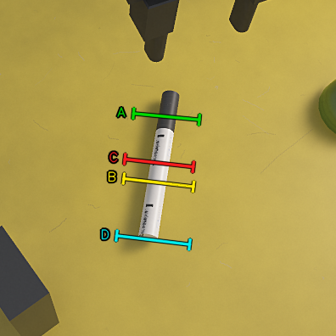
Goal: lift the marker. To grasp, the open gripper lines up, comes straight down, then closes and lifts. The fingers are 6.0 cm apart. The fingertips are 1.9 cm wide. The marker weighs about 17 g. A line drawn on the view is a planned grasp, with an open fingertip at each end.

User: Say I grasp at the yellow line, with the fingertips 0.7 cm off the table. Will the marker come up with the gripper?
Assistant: Yes
